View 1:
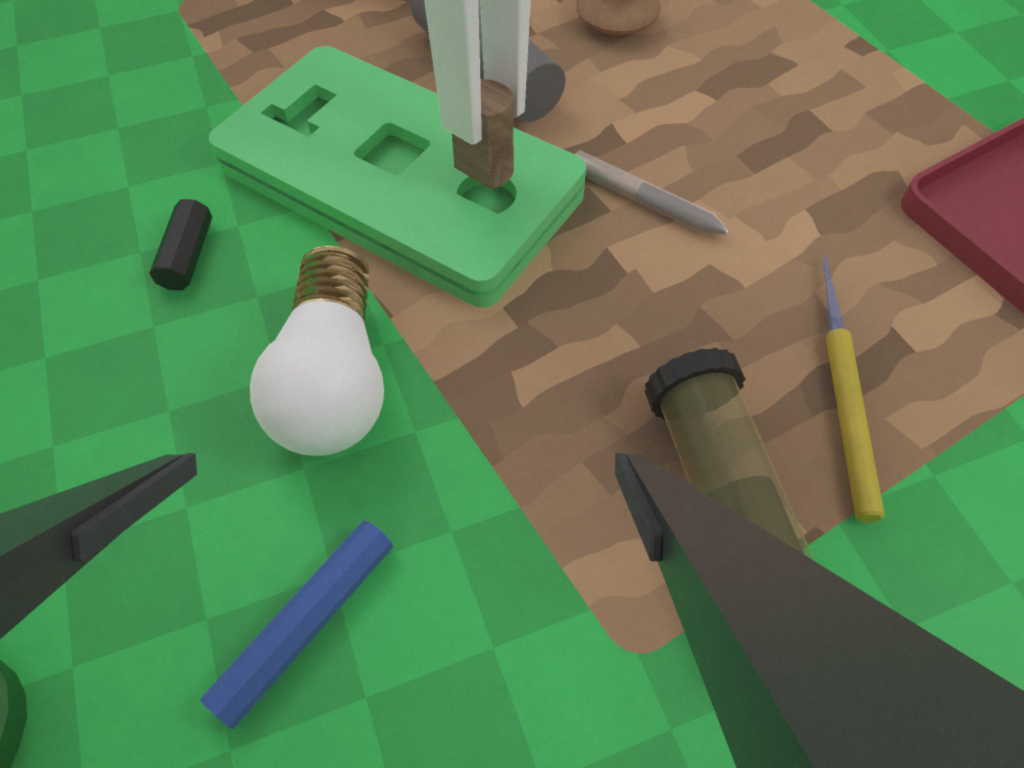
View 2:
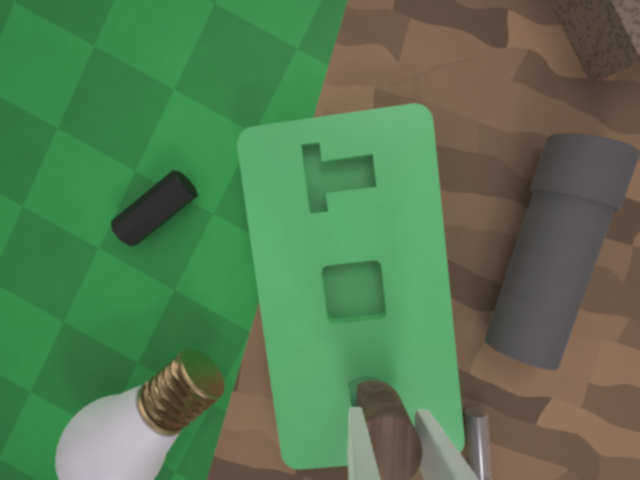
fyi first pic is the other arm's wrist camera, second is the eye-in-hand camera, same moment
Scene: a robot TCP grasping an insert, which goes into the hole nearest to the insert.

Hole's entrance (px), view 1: [486, 193]
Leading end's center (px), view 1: [483, 169]
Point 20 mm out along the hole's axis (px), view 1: [484, 155]
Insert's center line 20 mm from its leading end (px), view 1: [481, 126]
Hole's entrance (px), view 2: [367, 403]
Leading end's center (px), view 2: [372, 409]
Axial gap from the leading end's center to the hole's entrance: 9.8 mm
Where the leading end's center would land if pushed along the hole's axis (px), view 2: [371, 398]
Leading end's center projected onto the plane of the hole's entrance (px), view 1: [484, 188]
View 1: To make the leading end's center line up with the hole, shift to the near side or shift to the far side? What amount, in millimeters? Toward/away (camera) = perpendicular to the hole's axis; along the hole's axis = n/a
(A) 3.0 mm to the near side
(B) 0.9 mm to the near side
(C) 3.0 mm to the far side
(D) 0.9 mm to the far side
A
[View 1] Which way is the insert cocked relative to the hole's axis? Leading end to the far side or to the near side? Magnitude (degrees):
Near side, 6°
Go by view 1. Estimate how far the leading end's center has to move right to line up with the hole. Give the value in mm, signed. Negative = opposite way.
0.7
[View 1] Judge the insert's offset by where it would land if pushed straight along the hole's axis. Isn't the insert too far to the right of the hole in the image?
No
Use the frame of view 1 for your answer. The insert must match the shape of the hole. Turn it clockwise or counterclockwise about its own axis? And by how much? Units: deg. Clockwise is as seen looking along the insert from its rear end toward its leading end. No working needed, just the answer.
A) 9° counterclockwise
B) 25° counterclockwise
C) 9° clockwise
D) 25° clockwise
A
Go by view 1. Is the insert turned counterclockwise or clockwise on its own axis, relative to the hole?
Clockwise
